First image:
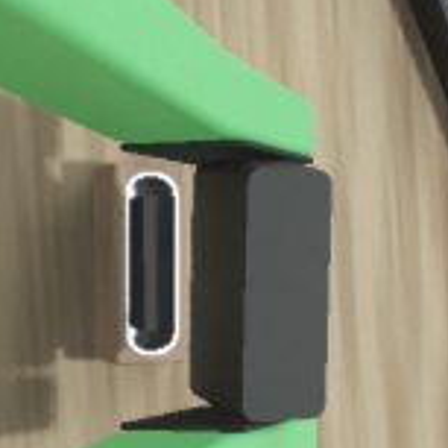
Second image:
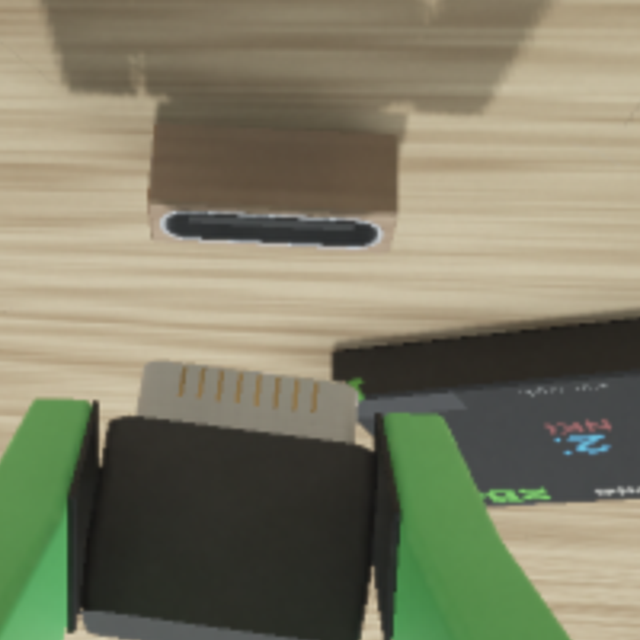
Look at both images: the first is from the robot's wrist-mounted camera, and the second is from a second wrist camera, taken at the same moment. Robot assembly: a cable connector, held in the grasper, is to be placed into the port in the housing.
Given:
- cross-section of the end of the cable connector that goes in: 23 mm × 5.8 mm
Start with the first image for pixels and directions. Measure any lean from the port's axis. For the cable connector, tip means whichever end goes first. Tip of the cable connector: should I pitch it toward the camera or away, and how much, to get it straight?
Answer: Toward, 4.0°

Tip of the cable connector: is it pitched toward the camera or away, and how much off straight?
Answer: Away, 4.0°

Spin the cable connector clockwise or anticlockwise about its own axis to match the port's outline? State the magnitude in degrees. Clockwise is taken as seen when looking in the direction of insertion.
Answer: Anticlockwise, 0.5°

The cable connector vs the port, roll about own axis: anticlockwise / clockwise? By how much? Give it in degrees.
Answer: Clockwise, 0.5°

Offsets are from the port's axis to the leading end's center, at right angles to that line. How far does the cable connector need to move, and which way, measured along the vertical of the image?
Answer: 1.3 mm toward the top

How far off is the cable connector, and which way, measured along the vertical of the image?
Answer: 1.3 mm toward the bottom

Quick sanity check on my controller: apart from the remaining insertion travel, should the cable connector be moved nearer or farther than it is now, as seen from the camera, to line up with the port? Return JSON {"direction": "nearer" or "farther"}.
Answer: {"direction": "nearer"}

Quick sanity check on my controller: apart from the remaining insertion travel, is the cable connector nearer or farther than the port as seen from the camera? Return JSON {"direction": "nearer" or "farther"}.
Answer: {"direction": "farther"}

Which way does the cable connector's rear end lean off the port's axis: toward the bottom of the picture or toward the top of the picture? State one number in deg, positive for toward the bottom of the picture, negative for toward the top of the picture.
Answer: 3.7

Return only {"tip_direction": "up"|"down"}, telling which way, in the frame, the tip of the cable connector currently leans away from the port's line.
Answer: {"tip_direction": "up"}
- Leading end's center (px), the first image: [211, 275]
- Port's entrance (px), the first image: [152, 263]
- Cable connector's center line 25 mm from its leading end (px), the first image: [279, 293]
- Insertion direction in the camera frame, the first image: [-0.48, 0.00, 0.88]
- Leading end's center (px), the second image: [250, 381]
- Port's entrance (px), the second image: [270, 229]
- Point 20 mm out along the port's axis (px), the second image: [262, 400]
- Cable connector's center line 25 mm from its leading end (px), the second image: [221, 615]
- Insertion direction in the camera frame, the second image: [0.08, -0.88, 0.48]
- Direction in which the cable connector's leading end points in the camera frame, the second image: [0.14, -0.83, 0.53]
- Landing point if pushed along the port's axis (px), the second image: [258, 236]
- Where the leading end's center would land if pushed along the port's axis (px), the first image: [166, 273]

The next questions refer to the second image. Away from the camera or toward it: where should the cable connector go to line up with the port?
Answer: Toward it

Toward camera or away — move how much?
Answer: 2.0 mm toward the camera.

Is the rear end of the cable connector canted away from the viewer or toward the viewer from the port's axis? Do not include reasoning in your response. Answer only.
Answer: Toward

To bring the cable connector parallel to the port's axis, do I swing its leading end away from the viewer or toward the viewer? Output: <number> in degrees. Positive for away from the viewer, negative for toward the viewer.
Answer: -4.1
